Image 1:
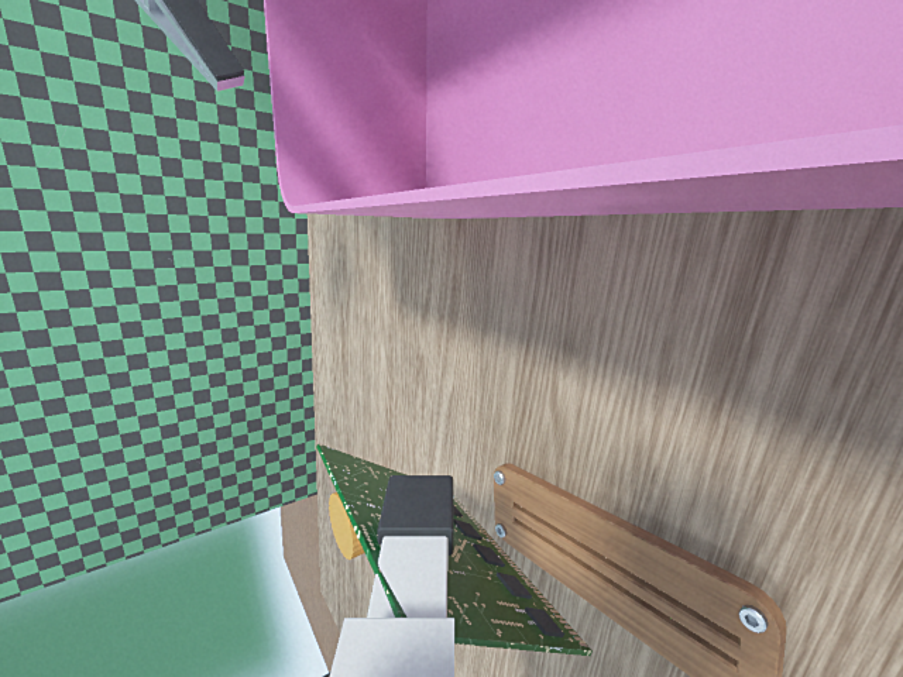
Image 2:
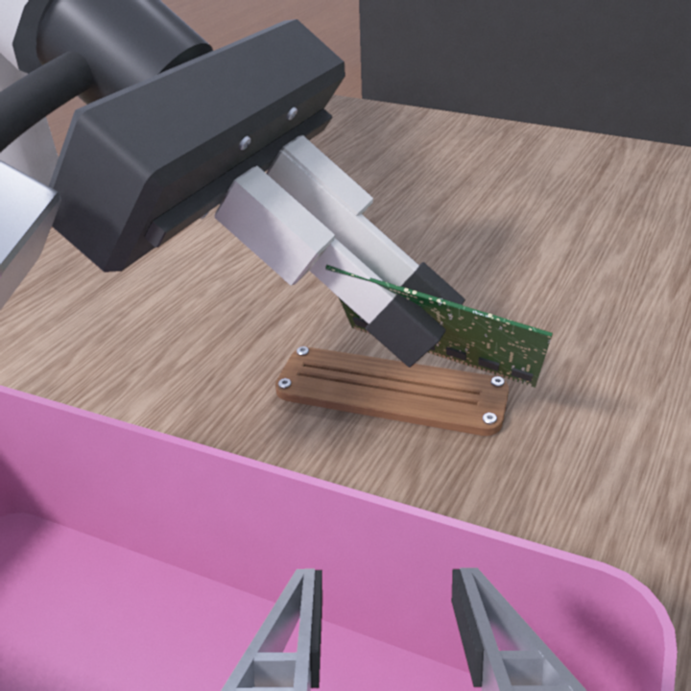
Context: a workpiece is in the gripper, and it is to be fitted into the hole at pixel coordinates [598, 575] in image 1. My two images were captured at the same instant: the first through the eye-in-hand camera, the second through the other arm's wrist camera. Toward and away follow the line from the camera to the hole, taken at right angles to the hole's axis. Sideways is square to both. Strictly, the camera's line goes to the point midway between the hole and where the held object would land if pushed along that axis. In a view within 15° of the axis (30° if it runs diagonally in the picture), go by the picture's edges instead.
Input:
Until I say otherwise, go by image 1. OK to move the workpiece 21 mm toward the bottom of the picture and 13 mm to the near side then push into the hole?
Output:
No. Tilt the workpiece's rear end 24° toward the bottom of the picture and 25° to the far side, pivoting on its leading end. Twist it 8° counterclockwise, as seen from its rear end. Then make that move, and slide it straight in.
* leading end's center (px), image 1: (503, 553)
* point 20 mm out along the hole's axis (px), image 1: (559, 603)
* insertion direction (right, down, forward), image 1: [0.81, -0.13, 0.57]
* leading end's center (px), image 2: (441, 355)
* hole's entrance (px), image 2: (389, 377)
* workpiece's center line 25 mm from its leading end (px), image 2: (439, 337)
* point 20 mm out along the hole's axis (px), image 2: (388, 344)
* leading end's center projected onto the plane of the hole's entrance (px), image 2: (439, 392)
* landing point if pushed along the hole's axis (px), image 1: (544, 530)
